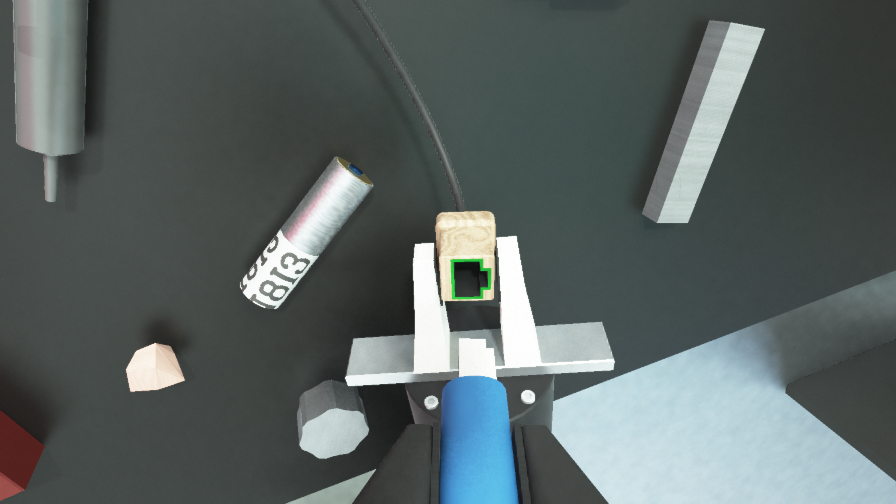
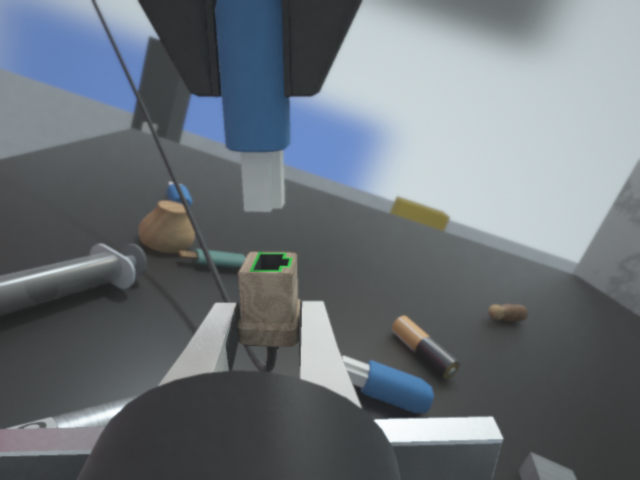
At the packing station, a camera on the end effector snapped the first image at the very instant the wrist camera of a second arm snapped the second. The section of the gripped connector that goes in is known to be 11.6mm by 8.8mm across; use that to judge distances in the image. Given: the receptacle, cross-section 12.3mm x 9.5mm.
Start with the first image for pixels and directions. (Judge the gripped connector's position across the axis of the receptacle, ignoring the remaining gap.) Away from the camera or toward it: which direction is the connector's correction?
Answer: Toward the camera.
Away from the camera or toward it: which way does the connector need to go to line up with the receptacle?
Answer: toward
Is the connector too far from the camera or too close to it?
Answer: Too far from the camera, by 9.4 mm.
